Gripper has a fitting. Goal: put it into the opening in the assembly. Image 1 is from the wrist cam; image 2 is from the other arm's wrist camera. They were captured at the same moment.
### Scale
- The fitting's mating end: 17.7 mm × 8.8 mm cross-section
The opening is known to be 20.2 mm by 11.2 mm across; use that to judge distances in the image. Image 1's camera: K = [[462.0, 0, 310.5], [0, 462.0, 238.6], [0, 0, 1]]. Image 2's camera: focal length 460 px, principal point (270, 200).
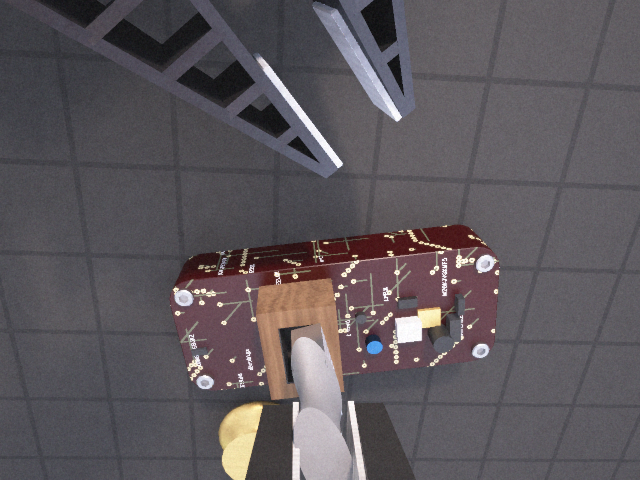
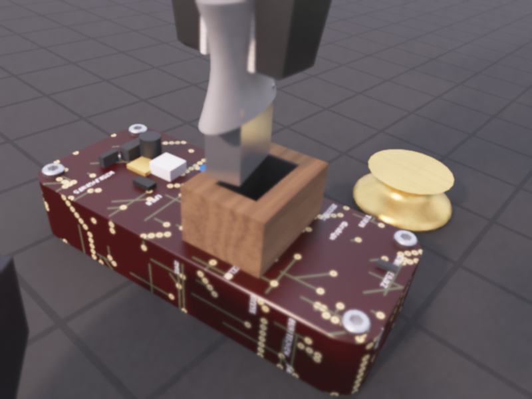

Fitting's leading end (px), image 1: (313, 349)
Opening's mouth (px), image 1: (302, 354)
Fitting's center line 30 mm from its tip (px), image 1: (322, 427)
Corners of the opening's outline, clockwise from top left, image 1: (279, 329), (317, 325), (323, 379), (287, 383)
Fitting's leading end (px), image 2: (239, 165)
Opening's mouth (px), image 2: (259, 173)
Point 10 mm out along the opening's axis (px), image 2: (262, 138)
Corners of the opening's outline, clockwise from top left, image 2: (216, 183), (261, 151), (298, 165), (256, 200)
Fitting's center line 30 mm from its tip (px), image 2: (242, 39)
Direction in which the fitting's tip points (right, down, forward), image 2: [-0.06, 0.82, 0.57]
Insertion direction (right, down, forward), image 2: [-0.08, 0.81, 0.58]
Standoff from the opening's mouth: 3 mm
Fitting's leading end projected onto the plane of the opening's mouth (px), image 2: (238, 175)
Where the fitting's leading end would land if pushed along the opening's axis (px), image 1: (312, 343)

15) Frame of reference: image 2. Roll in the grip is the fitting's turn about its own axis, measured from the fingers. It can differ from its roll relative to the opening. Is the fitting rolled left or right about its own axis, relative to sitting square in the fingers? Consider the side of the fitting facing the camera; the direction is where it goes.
Right

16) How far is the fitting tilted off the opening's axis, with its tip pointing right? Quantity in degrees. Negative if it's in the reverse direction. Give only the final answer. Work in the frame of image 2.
1

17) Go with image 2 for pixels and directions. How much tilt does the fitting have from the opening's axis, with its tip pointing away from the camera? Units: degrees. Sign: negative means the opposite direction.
-1

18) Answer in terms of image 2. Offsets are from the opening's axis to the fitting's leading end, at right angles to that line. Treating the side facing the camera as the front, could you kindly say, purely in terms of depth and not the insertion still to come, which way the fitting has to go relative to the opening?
Toward the back

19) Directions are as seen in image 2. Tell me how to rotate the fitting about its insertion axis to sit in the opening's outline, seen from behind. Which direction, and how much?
Clockwise, 9 degrees

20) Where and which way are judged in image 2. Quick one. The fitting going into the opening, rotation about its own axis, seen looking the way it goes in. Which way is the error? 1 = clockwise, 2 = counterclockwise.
2

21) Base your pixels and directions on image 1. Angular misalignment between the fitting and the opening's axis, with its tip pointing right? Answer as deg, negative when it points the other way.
-1
